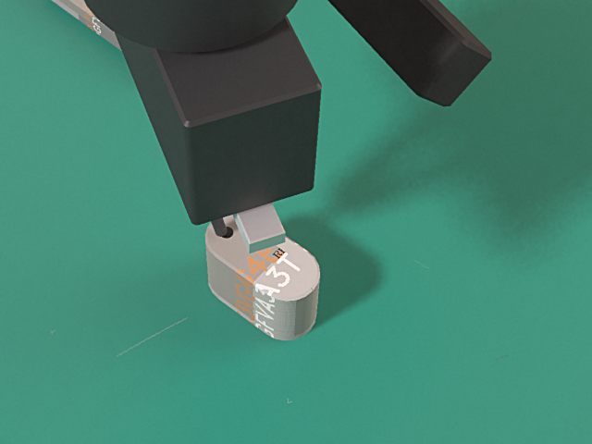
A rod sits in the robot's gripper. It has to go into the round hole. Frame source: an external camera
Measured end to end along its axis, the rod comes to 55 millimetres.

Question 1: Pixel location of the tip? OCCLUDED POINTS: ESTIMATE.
(221,231)
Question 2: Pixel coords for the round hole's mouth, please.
(226,232)
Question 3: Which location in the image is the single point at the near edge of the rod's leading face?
(221,236)
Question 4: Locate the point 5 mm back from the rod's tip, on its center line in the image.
(218,224)
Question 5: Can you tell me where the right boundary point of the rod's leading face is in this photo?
(227,230)
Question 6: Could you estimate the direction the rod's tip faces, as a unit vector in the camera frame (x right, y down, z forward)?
[0.13, 0.48, 0.87]
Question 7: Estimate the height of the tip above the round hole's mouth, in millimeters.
2 mm
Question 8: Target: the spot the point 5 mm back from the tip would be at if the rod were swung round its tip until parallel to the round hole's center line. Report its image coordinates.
(220,223)
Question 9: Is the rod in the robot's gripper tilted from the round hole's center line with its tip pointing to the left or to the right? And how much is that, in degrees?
Right, 9 deg
